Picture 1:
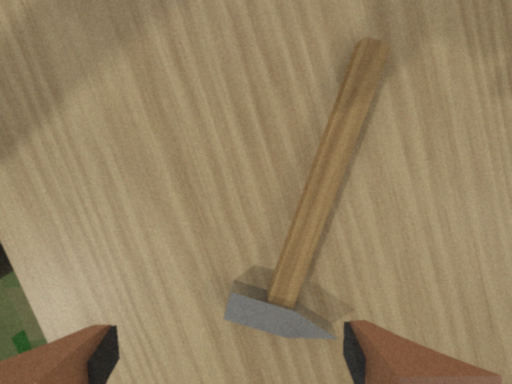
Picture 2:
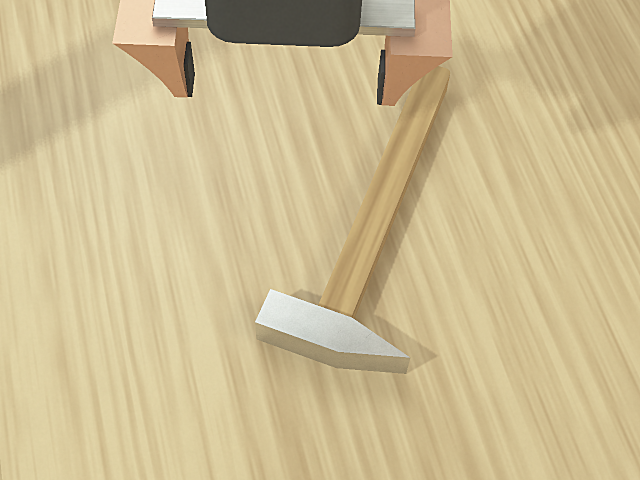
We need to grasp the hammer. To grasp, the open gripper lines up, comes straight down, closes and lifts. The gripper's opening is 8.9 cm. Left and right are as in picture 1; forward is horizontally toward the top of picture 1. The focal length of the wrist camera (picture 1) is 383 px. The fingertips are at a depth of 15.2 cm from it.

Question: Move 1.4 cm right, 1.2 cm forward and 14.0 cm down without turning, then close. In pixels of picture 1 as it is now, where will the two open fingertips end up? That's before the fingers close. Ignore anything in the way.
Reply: [200, 220] and [319, 218]

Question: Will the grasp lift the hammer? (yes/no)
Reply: no
